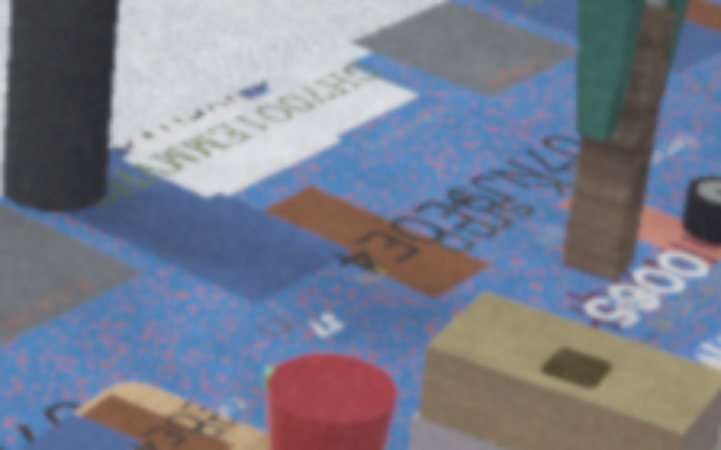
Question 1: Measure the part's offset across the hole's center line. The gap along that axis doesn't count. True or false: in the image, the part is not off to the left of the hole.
True
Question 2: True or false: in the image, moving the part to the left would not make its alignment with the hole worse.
True
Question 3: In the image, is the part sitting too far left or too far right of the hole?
Right
